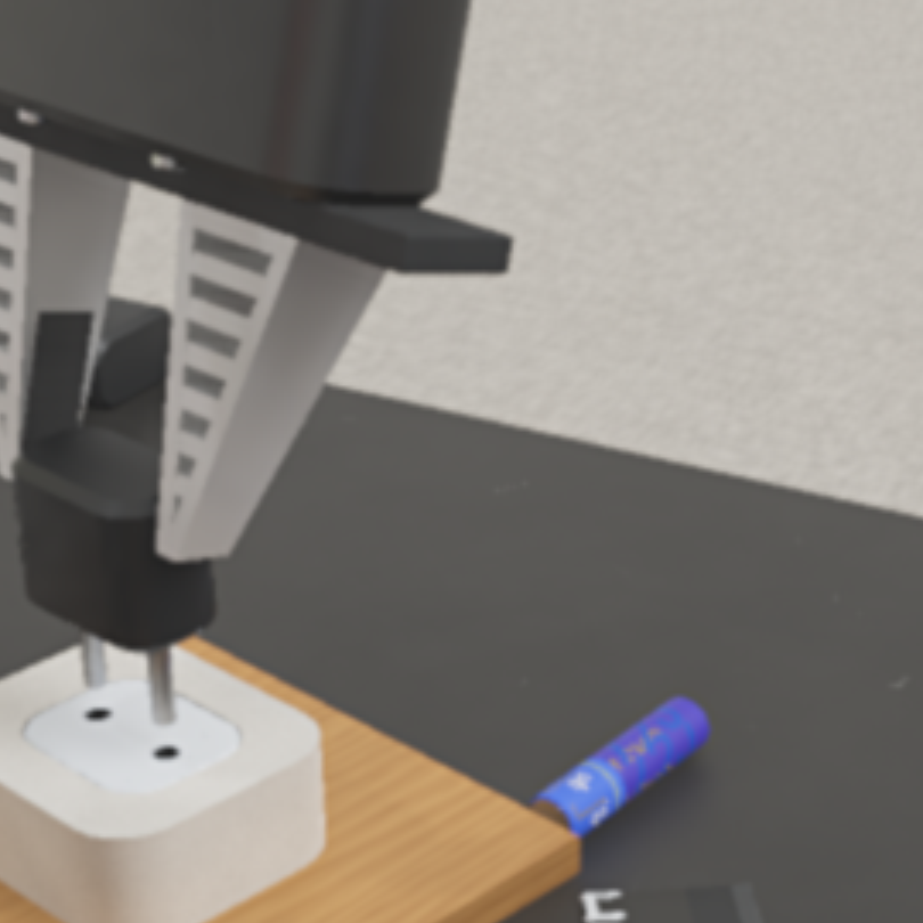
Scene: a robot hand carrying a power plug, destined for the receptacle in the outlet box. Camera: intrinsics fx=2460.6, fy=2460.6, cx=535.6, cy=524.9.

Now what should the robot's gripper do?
It's lined up and straight, so push it straight in.

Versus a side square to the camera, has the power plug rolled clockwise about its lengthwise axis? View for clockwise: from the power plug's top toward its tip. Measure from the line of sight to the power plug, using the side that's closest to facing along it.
No
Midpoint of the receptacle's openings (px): (131, 733)
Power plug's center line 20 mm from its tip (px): (120, 600)
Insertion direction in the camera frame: [0.01, 0.90, 0.44]
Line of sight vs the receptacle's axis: 59.3°
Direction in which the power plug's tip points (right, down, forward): [0.01, 0.90, 0.44]
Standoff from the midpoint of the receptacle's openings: 6.1 mm
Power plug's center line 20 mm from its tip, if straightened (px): (120, 600)
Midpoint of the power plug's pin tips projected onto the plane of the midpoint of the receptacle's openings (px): (132, 733)
